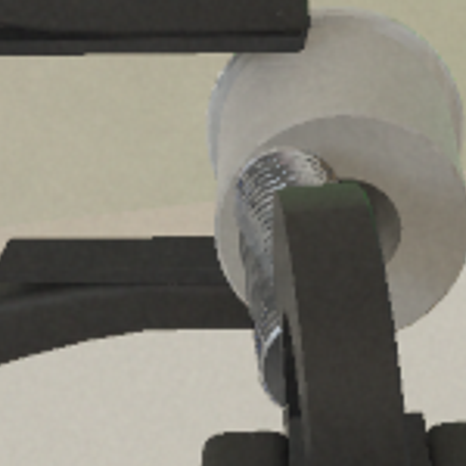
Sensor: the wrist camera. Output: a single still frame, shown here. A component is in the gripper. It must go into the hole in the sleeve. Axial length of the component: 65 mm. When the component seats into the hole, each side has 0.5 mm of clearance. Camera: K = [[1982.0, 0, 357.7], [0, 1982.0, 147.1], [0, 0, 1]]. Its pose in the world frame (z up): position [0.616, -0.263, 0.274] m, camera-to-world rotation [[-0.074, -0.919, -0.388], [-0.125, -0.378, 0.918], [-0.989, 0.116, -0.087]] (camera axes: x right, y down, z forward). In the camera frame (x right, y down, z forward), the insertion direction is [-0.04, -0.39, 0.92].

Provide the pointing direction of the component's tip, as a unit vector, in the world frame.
[0.01, 1.00, -0.01]

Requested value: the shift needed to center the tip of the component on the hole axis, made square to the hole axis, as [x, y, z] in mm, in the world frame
[-5.7, -0.4, -5.0]

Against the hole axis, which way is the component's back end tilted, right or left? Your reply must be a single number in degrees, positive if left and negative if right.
-4.2

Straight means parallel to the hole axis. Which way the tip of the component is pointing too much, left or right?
It points too much to the left.

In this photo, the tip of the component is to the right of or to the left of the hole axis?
left

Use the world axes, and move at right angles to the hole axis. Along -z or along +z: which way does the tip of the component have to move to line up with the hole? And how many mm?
-z, 5.0 mm

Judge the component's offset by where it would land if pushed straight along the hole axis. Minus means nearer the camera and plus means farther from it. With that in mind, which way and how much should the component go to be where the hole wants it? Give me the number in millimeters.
+5.6 mm

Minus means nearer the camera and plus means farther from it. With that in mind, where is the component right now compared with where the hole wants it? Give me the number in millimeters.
-5.6 mm
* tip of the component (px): (286, 192)
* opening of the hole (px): (343, 231)
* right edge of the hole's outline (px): (401, 228)
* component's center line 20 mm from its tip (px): (306, 290)
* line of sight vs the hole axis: 25.2 degrees
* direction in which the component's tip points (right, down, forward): [-0.12, -0.38, 0.92]
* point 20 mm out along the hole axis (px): (352, 331)
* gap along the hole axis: 2.7 mm
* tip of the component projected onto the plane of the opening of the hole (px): (285, 180)
